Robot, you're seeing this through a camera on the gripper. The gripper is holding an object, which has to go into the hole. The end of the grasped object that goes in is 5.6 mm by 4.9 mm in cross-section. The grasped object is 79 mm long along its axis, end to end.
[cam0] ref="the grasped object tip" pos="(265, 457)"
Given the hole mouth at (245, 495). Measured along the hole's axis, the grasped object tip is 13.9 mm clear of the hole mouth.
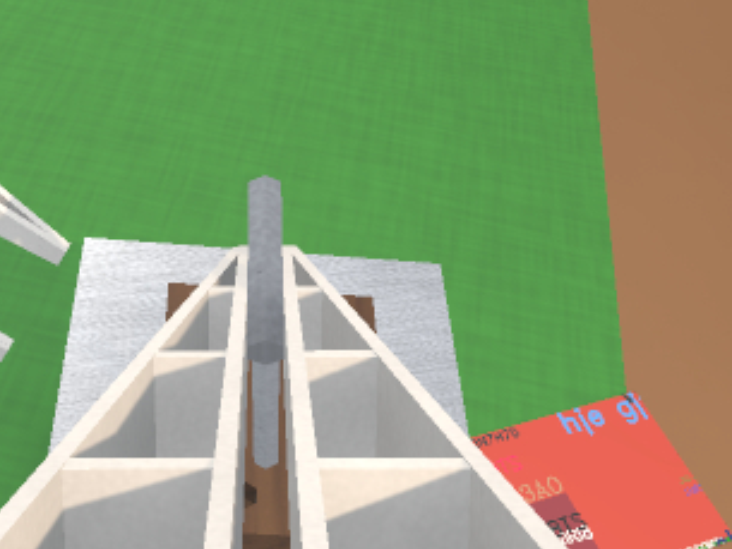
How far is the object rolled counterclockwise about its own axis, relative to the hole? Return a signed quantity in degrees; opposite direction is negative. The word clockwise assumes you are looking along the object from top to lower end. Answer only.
0
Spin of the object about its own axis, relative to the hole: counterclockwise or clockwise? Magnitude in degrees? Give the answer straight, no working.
0°
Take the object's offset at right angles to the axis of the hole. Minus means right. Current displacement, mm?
-2.5 mm
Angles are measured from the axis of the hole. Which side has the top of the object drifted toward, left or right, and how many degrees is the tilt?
Left, 7°
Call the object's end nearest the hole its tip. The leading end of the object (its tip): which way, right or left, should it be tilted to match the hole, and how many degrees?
Left, 7°
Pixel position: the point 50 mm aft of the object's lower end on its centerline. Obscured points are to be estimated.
(265, 307)
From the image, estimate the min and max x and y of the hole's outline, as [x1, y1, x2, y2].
[232, 482, 257, 507]
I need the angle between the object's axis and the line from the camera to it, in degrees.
28°
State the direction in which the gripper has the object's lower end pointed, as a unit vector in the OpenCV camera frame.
[0.01, 0.72, 0.69]
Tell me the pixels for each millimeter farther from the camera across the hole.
4.5
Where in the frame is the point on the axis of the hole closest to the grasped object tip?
(252, 462)
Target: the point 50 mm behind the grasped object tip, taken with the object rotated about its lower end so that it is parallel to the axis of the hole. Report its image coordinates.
(300, 309)
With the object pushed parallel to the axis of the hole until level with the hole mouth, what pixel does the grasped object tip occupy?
(258, 489)
